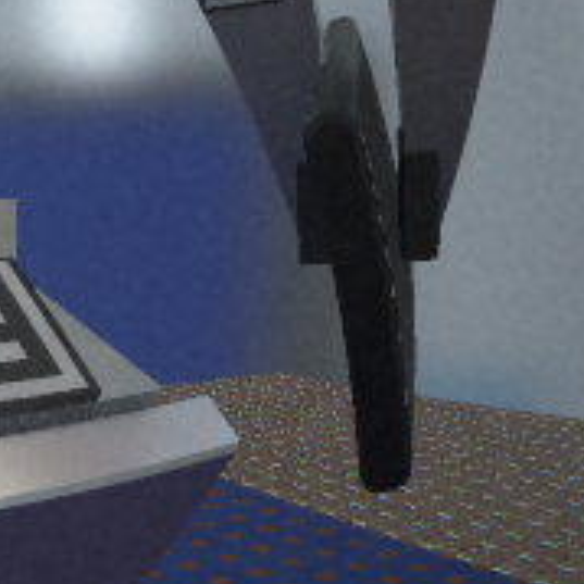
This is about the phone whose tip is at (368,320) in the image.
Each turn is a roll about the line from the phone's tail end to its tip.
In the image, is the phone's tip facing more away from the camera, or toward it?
toward

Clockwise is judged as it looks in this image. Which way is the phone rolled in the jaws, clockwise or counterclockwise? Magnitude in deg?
12° counterclockwise

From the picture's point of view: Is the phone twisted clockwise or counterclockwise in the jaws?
counterclockwise

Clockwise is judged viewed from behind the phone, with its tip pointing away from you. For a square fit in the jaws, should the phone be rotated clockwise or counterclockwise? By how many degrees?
12° counterclockwise
